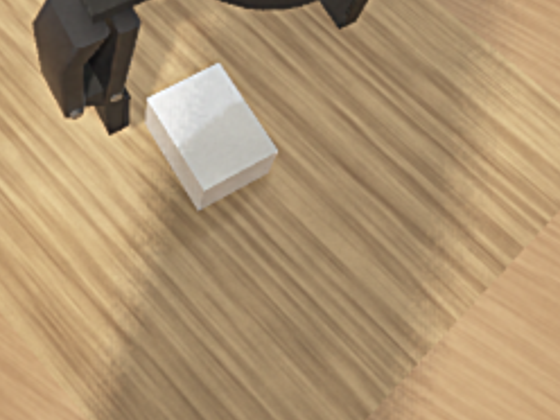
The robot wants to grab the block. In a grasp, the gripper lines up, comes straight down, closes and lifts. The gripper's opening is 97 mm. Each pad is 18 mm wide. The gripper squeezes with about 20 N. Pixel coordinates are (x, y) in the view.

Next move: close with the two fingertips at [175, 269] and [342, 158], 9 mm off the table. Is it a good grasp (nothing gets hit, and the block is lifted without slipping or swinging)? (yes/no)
no
